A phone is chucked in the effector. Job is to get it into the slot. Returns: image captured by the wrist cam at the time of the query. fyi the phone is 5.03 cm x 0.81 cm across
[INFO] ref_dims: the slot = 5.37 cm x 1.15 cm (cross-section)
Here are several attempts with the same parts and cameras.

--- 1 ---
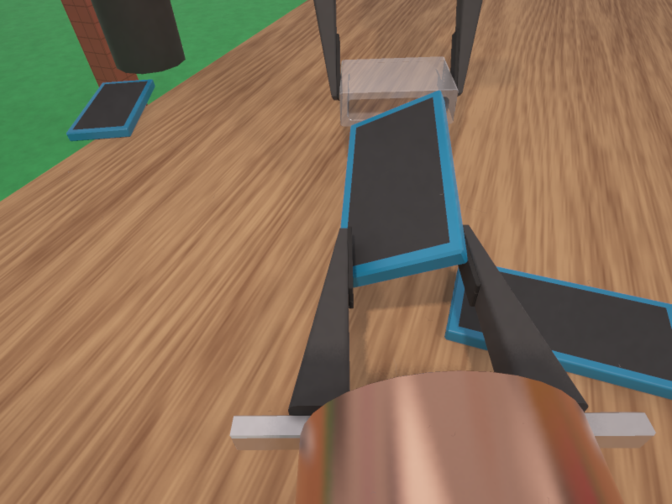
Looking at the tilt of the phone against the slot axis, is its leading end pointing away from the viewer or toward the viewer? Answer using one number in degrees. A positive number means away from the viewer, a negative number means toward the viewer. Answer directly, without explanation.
-6

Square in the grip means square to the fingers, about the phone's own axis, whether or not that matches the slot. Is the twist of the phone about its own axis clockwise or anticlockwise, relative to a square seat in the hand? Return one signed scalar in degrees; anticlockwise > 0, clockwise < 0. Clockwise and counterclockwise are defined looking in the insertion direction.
25

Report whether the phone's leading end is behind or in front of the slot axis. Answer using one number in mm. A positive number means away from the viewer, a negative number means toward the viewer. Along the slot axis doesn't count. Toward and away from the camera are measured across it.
0.3

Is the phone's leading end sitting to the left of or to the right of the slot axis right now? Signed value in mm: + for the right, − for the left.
-1.2

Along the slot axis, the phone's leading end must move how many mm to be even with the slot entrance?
4.4 mm

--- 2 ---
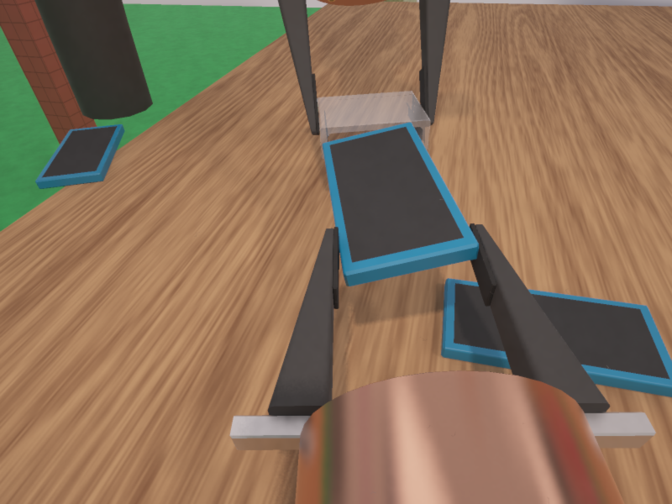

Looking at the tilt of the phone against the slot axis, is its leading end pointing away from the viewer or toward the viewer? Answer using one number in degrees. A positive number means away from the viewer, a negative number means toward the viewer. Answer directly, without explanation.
-2

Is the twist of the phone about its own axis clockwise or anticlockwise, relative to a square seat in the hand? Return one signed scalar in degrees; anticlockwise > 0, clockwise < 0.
9

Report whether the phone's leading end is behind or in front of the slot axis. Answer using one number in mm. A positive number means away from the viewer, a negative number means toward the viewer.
-4.0

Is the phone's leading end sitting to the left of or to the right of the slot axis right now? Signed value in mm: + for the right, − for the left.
-3.9

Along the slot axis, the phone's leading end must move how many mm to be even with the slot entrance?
2.6 mm

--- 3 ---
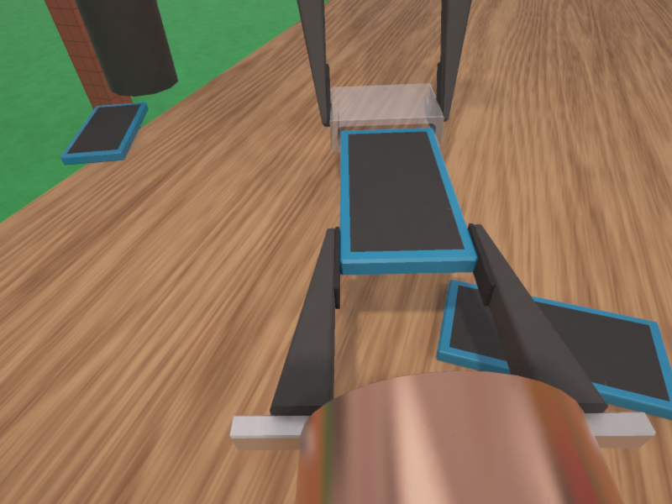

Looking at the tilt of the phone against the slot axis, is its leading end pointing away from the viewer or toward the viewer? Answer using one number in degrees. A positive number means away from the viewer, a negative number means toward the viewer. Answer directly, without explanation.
0

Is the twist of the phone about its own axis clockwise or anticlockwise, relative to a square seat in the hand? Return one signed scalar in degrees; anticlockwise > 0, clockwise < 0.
0

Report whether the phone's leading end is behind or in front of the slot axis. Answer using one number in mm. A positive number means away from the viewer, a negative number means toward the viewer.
0.0

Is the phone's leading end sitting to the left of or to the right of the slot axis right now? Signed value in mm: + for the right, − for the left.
0.0

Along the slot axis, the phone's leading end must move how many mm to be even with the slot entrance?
0.1 mm

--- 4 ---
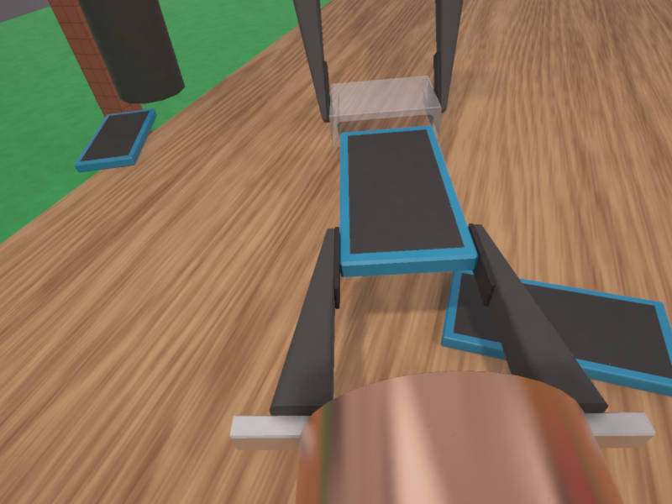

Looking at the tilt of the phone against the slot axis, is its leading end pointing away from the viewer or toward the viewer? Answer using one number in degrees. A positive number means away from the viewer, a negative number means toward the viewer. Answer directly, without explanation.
0

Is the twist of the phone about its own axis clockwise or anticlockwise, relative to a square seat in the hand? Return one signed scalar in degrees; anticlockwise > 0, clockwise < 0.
3

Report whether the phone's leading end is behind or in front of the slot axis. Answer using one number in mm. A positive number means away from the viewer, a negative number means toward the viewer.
0.8

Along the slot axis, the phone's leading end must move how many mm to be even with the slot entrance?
6.8 mm

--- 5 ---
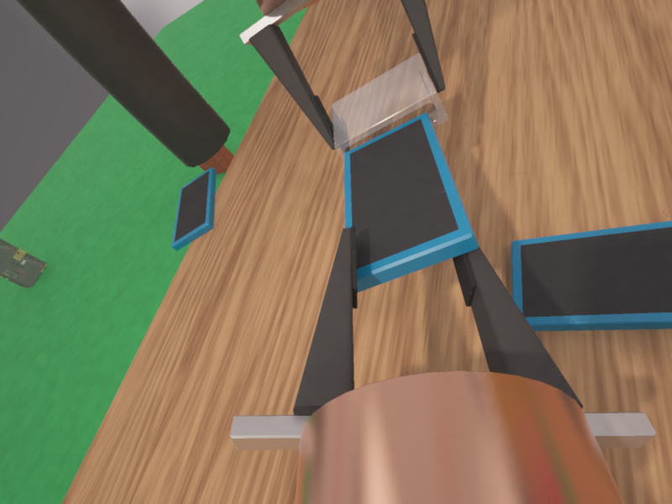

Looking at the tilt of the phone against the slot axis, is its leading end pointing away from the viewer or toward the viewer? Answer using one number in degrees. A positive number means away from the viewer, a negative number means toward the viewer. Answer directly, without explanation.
8

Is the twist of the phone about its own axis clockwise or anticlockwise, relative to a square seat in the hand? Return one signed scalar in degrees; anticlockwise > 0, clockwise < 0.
27

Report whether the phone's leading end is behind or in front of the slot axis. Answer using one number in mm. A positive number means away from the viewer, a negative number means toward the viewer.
1.7

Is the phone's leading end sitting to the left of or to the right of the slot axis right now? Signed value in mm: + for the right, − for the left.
-2.6

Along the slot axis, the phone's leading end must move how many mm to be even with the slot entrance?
0.8 mm

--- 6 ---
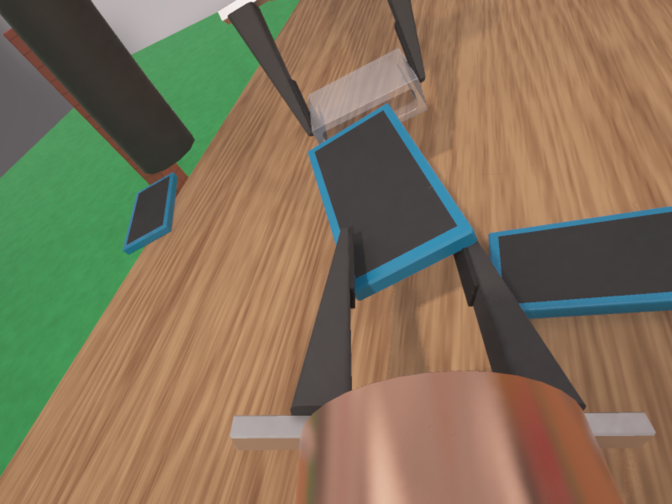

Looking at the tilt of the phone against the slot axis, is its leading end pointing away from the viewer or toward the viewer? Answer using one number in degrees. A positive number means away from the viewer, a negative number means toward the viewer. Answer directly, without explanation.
-3

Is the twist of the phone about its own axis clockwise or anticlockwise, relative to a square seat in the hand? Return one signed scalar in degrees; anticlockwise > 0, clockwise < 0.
26

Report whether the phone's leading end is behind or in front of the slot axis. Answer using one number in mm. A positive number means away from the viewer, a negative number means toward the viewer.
1.7

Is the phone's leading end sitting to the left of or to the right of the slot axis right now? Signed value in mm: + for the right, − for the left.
-12.4

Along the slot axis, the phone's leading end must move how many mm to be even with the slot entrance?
2.5 mm

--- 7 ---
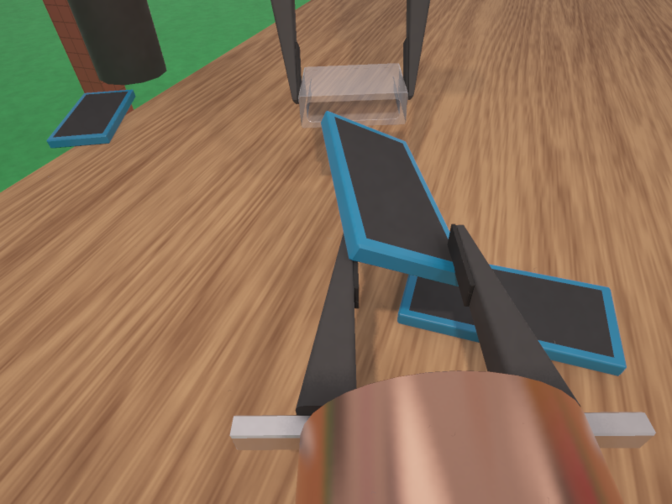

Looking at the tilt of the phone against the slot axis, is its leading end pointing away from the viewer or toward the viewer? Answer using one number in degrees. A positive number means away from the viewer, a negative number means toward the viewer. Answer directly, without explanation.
-2

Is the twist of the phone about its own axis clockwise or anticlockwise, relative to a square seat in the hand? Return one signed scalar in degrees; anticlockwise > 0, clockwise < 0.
-28

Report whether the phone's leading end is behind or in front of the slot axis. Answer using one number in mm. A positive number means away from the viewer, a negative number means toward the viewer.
4.5

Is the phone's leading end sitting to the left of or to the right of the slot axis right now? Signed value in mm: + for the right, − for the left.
5.7

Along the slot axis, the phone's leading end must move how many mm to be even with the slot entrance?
18.7 mm

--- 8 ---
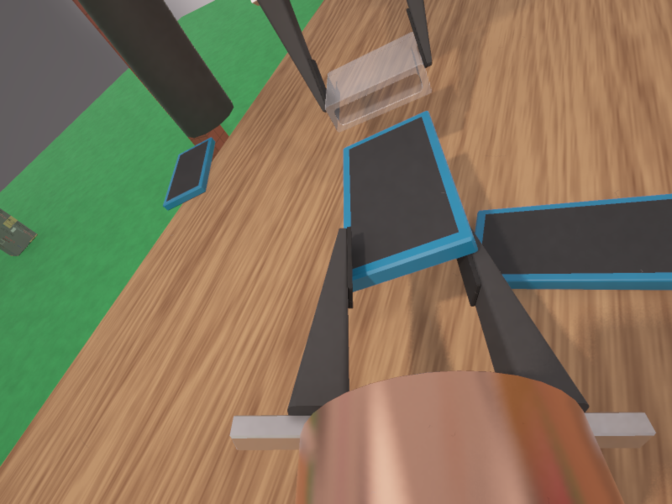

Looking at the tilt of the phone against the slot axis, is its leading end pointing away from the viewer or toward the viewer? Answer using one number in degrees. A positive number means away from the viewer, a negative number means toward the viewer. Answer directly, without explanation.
5

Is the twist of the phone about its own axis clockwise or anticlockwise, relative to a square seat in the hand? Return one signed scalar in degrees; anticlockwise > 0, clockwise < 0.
25

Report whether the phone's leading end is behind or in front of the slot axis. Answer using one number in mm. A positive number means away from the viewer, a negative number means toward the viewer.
5.0

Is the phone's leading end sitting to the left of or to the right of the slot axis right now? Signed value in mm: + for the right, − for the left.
3.0

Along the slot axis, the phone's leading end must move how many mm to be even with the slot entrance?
30.7 mm
